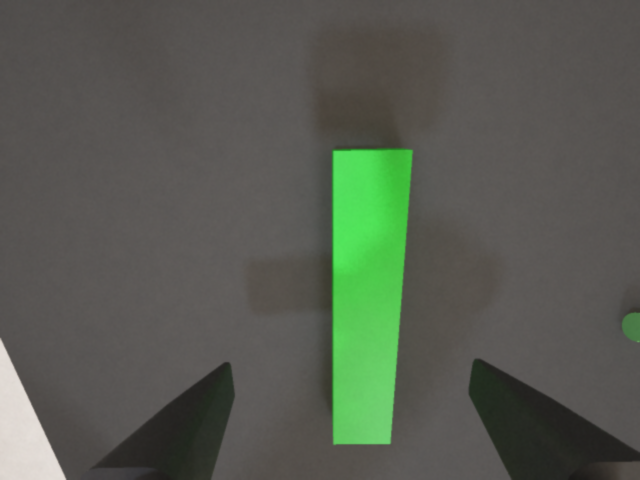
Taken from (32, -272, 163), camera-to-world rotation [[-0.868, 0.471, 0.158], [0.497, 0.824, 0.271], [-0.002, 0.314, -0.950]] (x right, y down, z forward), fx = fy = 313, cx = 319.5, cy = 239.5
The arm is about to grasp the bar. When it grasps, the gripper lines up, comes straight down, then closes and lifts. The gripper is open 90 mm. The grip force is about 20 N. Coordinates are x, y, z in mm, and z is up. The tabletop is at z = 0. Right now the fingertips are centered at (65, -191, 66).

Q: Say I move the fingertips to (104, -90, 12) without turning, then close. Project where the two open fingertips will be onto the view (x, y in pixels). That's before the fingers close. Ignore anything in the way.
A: (294, 450) and (432, 449)

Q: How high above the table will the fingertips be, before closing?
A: 12 mm

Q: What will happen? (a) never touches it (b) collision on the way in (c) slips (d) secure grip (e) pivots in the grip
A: a

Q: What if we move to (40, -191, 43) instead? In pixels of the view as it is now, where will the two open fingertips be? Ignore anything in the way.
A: (293, 317) and (499, 314)

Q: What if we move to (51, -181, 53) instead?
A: (281, 360) and (494, 357)

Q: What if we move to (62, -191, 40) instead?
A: (252, 334) and (449, 331)

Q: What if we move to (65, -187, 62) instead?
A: (241, 379) and (469, 376)

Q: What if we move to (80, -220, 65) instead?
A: (154, 337) and (398, 333)

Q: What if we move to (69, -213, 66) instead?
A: (189, 341) and (438, 337)

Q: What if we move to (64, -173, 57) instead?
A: (264, 393) and (477, 390)
